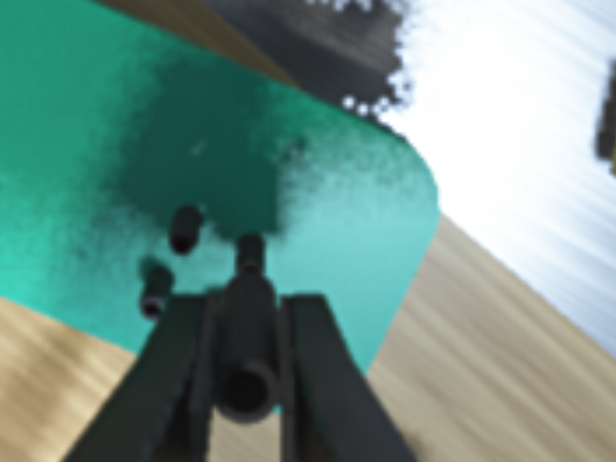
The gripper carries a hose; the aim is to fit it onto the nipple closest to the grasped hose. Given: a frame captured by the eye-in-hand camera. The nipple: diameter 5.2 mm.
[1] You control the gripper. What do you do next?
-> It's lined up and straight, so slide it straight on.
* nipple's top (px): (250, 273)
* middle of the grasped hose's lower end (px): (249, 296)
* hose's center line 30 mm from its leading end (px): (246, 374)
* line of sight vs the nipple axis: 17.1°
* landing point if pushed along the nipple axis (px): (250, 273)
